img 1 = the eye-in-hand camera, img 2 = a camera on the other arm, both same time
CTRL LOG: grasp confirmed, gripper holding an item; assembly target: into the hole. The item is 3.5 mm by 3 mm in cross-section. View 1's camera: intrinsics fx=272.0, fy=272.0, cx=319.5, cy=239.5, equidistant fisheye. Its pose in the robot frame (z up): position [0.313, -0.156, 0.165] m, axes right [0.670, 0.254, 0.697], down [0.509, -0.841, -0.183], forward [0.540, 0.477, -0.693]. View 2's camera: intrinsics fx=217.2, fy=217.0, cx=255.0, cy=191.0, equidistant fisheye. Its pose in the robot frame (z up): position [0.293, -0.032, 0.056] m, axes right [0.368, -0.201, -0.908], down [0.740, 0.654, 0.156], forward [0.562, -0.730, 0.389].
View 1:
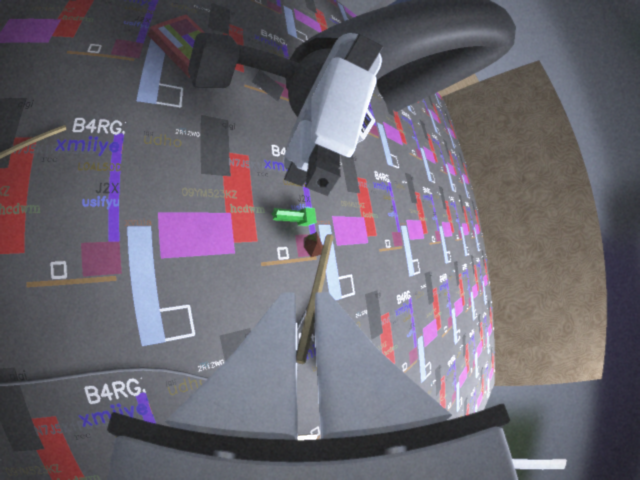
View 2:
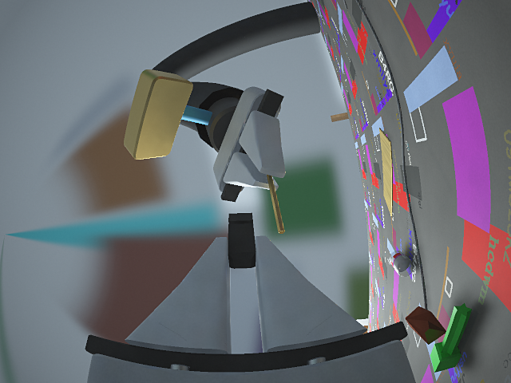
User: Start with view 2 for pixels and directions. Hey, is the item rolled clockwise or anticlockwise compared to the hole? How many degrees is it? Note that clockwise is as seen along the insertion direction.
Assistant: Hard to tell from this view: somewhere between 20.0° clockwise and 8.0° anticlockwise. I'd look again from closer, or from another side.

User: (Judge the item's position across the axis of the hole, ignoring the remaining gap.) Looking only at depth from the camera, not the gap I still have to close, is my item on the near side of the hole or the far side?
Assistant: It's on the far side.

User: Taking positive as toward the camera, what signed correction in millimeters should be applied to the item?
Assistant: +16.0 mm

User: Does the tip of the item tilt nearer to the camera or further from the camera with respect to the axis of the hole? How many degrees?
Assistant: 9.9° further

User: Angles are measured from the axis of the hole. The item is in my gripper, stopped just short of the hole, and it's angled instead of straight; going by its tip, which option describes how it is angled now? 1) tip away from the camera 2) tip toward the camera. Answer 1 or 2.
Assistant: 1
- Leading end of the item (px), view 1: [329, 236]
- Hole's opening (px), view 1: [322, 182]
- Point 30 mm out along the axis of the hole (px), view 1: [319, 246]
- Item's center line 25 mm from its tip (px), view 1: [318, 283]
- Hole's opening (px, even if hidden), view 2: [240, 220]
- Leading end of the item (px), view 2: [281, 232]
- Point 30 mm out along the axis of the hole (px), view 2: [239, 183]
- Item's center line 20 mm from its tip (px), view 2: [275, 203]
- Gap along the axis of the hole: 0.0040 m
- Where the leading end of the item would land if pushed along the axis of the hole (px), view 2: [282, 238]
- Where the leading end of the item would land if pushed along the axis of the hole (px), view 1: [329, 229]

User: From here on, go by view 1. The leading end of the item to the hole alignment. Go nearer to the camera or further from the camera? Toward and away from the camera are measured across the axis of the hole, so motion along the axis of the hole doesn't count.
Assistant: Nearer

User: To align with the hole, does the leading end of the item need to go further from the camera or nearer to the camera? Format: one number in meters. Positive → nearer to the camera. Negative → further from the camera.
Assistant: 0.0244
